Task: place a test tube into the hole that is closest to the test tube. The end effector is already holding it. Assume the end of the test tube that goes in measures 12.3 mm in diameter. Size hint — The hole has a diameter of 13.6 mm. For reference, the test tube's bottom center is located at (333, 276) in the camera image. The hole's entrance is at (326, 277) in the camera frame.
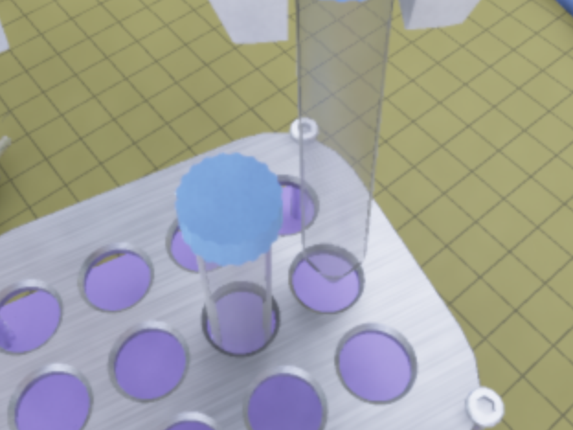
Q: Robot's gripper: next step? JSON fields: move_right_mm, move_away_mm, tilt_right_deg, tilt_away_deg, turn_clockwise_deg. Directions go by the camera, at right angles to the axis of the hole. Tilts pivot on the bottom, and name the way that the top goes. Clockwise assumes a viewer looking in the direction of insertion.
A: {"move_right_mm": -1.3, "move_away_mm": -0.4, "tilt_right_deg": 4, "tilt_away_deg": -4, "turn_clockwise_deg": 0}
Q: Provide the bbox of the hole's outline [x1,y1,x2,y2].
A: [293, 247, 359, 309]
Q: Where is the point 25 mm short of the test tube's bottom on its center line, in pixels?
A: (335, 204)
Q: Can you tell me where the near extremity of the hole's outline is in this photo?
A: (321, 309)
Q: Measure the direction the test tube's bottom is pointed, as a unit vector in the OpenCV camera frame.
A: [0.06, 0.65, 0.76]
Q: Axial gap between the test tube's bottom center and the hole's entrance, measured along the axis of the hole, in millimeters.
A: 0 mm
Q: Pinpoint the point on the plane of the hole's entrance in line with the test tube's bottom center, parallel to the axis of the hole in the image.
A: (332, 277)
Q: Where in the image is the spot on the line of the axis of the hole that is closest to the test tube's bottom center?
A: (326, 277)
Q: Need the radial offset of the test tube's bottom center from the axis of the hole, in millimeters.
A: 1
